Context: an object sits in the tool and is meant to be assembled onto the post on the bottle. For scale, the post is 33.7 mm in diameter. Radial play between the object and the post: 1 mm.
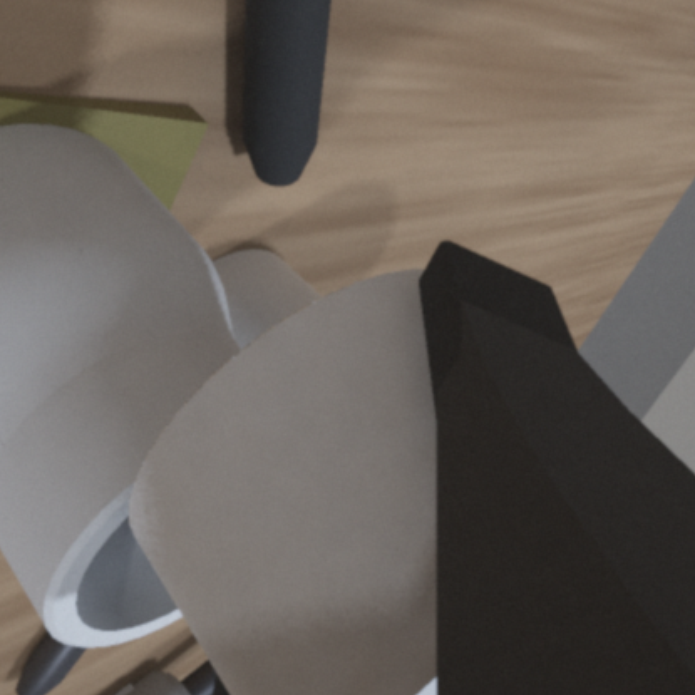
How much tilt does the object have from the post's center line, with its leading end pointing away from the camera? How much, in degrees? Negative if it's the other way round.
-2.9
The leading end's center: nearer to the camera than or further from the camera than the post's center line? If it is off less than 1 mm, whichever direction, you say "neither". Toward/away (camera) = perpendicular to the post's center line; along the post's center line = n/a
nearer
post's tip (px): (195, 538)
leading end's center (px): (310, 416)
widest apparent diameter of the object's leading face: 409 px
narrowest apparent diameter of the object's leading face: 165 px
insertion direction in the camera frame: [-0.63, -0.60, 0.49]
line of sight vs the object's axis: 66.4°
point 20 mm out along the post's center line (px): (304, 689)
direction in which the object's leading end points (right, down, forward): [-0.60, -0.66, 0.46]
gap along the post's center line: 4 mm
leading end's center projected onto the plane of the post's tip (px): (286, 389)
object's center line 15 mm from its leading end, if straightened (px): (408, 528)
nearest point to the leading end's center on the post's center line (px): (216, 567)
